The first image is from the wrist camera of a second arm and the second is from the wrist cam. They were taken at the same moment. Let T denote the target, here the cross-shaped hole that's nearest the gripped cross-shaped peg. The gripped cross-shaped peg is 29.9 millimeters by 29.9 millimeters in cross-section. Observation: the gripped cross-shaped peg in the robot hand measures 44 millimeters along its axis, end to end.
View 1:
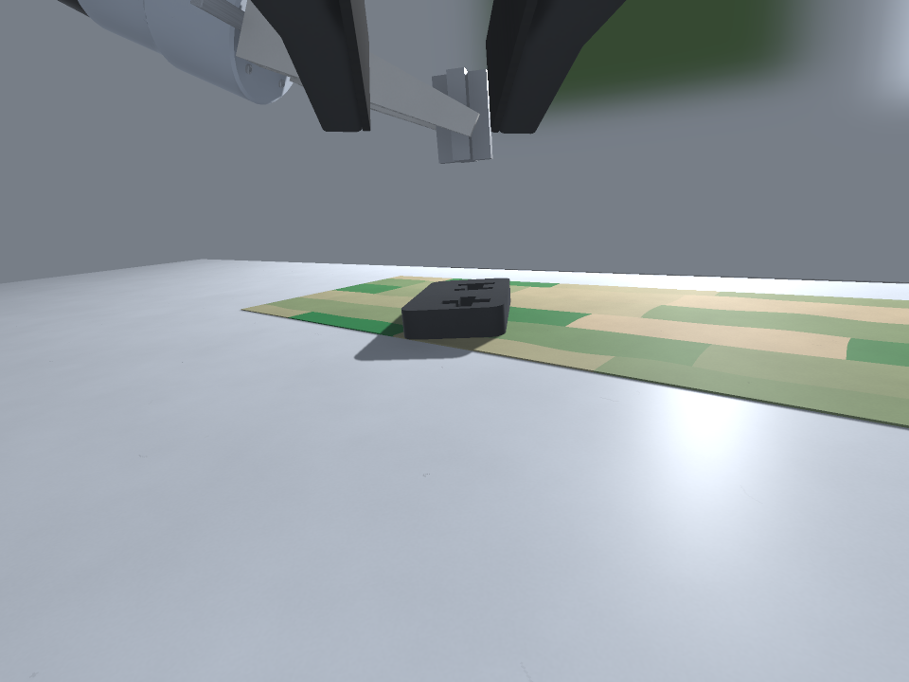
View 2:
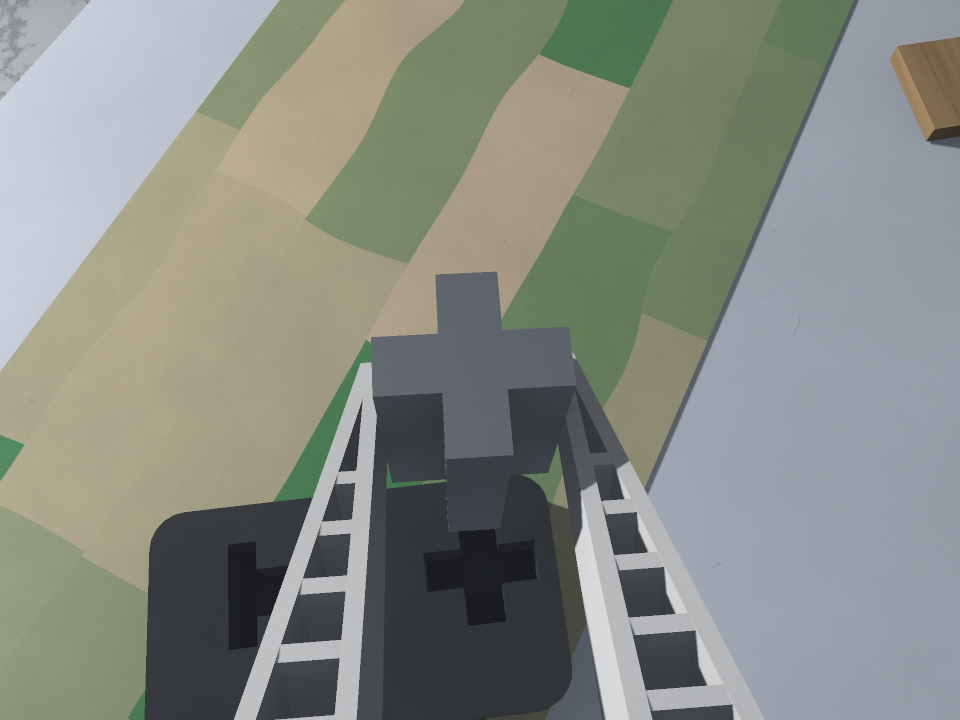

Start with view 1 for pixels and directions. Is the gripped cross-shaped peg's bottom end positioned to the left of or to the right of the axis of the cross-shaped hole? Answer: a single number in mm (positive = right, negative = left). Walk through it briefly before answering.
Bottom at x=466, y=161, cross-shaped hole at x=465, y=301
Gap along the axis ≈ 81.7 mm
Pushed straight in, it lands at x=475, y=300
Its miss has a component of 9.8 px right
Scale that way ≈ 1.61 px/mm
Offset = 9.8 / 1.61 = 6.1 mm
=> 6.1
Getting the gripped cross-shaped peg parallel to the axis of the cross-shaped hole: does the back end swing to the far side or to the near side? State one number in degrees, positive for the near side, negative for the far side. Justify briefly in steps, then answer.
If it were straight, the gripped cross-shaped peg would be seen about 95° from end-on
It's seen about 93° from end-on
Its back end leans 95 - 93 = 2° to the near side, so its bottom points to the far side
=> -2
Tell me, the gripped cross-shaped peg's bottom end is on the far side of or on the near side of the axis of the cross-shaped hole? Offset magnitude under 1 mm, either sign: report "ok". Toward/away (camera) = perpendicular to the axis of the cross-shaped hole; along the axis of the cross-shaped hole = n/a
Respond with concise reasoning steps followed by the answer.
Bottom at x=466, y=161, cross-shaped hole at x=465, y=301
Gap along the axis ≈ 81.7 mm
Pushed straight in, it lands at x=475, y=300
Its miss has a component of 0.1 px to the near side
Scale that way ≈ 0.31 px/mm
Offset = 0.1 / 0.31 = 0.3 mm
=> ok
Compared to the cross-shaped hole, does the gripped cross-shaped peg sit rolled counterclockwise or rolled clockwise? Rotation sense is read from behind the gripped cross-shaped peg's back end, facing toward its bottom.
clockwise
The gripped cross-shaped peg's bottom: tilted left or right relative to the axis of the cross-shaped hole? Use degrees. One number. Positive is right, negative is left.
0
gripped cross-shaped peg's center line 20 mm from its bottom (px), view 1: x=463, y=123
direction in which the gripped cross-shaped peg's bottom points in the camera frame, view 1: [0.08, 0.95, 0.31]
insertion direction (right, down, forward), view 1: [0.08, 0.96, 0.27]
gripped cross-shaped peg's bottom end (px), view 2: x=468, y=453
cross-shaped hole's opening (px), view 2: x=481, y=565
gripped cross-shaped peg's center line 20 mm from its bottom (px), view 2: x=470, y=417
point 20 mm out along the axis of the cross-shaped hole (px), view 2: x=480, y=550
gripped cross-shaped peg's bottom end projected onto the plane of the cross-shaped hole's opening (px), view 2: x=476, y=544
